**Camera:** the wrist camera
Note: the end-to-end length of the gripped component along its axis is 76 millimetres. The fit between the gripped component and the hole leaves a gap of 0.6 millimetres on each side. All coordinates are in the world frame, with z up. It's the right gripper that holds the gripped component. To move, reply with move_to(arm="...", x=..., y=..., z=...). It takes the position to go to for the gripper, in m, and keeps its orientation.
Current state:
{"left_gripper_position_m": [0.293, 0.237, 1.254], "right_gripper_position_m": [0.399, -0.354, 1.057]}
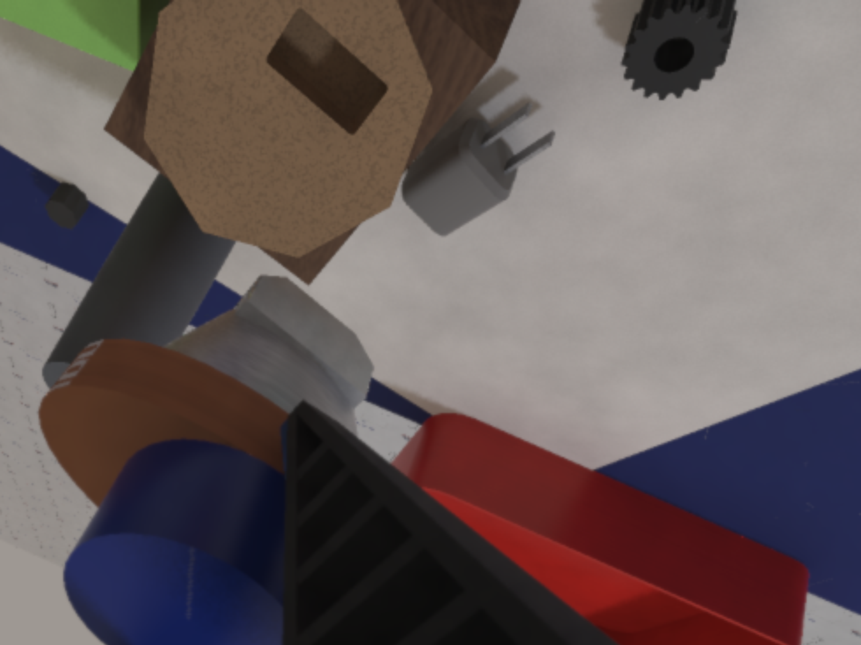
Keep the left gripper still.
move_to(arm="left", x=0.293, y=0.237, z=1.254)
